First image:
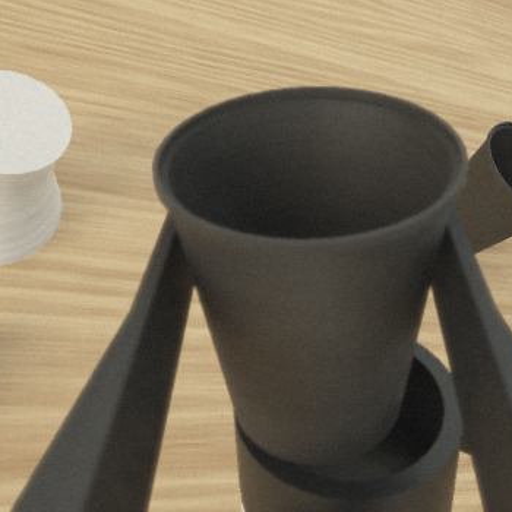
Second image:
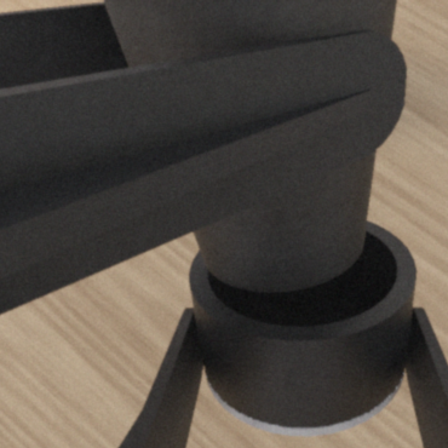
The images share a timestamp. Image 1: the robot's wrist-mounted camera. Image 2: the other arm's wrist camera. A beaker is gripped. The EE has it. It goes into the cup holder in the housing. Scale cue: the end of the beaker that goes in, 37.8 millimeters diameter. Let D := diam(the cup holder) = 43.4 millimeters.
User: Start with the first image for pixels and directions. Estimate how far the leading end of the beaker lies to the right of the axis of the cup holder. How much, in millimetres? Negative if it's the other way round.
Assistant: -6.9
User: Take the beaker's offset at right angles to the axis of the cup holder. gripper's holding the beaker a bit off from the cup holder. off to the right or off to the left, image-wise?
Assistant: to the left
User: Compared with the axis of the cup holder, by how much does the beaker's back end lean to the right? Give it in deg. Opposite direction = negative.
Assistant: -1.1
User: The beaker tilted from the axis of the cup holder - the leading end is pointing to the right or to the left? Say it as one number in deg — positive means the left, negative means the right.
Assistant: -1.1
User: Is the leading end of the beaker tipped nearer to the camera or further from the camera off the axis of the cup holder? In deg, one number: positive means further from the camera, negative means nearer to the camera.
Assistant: 3.1
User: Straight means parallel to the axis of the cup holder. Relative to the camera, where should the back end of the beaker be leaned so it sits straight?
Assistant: Away from the camera
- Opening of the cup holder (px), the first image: (347, 397)
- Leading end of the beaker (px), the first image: (316, 390)
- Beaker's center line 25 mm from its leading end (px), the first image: (314, 306)
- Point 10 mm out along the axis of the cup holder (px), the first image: (348, 364)
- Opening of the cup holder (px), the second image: (302, 264)
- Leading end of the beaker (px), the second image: (282, 242)
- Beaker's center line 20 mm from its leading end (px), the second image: (273, 163)
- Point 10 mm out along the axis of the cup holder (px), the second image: (301, 227)
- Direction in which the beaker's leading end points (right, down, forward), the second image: [0.09, 0.79, 0.61]
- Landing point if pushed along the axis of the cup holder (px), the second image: (283, 252)
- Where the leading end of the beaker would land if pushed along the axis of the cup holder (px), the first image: (316, 399)
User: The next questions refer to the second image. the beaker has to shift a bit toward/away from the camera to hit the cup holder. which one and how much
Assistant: toward, 5.5 mm
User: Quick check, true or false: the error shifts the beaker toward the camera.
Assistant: False
